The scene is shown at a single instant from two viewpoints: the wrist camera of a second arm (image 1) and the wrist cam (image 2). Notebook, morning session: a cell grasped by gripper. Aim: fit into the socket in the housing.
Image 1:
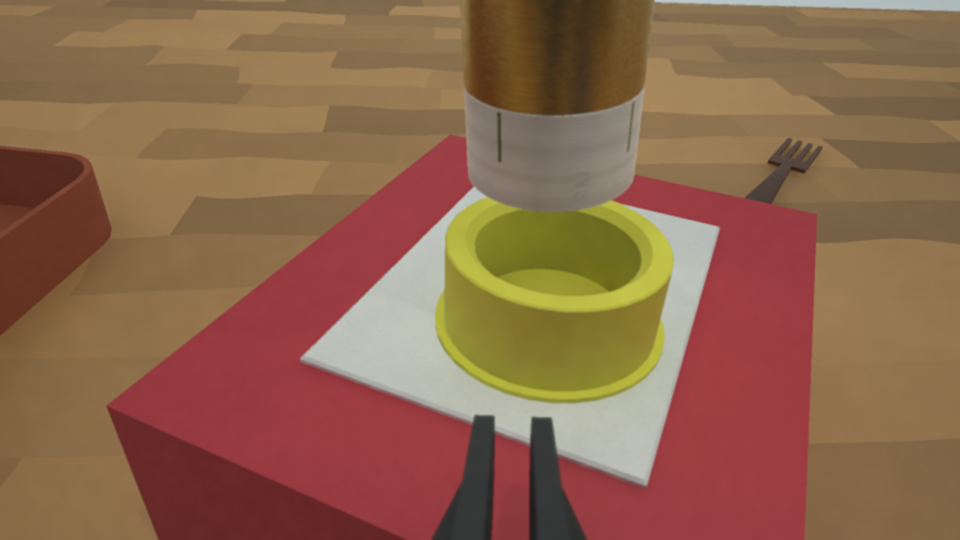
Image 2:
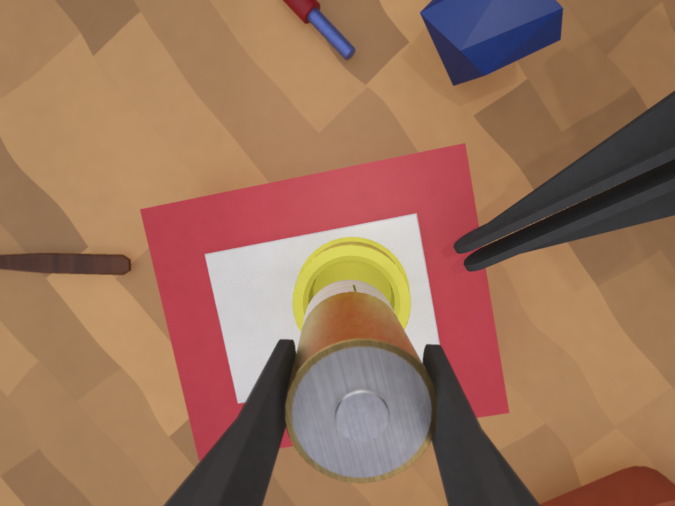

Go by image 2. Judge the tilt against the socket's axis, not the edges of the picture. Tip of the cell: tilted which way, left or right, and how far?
4° to the left

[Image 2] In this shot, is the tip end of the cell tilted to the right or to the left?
It's tilted to the left.

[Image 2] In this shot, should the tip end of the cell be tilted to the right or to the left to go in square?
It should be tilted to the right.

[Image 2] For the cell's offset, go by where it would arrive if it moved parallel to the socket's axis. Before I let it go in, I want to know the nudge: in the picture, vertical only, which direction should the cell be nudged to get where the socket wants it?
Up

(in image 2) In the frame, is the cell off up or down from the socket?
down

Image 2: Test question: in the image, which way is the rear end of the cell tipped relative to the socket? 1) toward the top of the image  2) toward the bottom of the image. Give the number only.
2

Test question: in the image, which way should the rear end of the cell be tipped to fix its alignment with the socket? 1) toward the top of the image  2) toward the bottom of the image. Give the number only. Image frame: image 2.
1

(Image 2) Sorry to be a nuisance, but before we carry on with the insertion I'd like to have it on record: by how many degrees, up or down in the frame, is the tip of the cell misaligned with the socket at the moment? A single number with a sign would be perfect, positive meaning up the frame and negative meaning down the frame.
+2°
